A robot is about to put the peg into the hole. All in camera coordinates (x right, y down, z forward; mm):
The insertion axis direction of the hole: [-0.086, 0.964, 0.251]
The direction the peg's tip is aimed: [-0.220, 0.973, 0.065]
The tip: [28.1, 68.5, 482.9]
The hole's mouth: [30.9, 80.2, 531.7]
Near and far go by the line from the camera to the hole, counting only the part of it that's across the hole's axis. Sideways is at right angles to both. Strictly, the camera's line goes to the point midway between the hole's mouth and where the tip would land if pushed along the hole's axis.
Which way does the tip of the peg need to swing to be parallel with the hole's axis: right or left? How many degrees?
right, 7°
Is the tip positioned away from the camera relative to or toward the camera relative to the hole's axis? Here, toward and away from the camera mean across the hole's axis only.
toward
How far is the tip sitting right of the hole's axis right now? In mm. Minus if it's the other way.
-0.5
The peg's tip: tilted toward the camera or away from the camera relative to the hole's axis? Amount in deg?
toward, 11°
